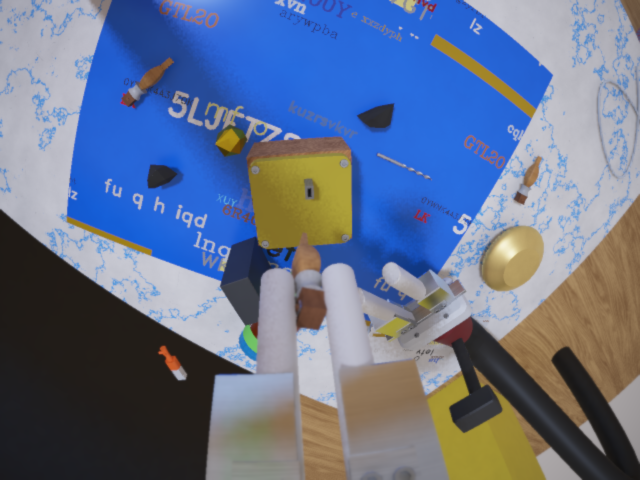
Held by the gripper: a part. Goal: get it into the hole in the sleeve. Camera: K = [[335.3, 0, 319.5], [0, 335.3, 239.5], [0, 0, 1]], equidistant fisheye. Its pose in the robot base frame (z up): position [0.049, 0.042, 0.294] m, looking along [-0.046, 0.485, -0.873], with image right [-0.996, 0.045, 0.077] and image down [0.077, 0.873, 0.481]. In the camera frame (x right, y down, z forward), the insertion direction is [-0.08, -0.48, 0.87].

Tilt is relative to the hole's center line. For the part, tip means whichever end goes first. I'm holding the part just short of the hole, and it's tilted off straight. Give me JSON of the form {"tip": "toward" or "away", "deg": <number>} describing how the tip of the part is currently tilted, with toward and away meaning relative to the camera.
{"tip": "toward", "deg": 3.0}
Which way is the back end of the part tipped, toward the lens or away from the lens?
Away from the lens
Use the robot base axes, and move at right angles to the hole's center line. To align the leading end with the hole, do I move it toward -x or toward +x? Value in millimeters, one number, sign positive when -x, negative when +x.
6
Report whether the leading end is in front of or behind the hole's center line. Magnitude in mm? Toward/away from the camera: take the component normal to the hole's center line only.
2 mm in front
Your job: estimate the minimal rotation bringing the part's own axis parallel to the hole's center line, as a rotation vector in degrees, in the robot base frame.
[3, 1, 0]
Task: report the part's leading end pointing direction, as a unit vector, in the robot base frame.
[0.01, -0.05, -1.00]
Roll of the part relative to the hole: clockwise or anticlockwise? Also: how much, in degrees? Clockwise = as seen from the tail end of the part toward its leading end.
Can't tell exactly from this view: probably between 31.0 degrees clockwise and 2.0 degrees clockwise. A closer look or another angle would help.
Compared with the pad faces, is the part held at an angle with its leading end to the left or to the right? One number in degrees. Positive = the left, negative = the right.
0.8
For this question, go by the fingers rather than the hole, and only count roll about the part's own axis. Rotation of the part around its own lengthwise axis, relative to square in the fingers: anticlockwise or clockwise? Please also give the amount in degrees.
Can't tell exactly from this view: somewhere between 45.0 degrees clockwise and 16.0 degrees clockwise. A closer look or another angle would help.
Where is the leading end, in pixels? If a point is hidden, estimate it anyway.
(303, 237)
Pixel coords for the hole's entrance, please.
(309, 192)
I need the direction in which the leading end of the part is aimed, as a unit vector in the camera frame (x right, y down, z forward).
[-0.09, -0.53, 0.85]
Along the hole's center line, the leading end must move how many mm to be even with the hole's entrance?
67 mm
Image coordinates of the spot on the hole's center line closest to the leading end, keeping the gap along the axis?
(316, 239)
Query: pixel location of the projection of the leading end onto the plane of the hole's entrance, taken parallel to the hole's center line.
(300, 190)
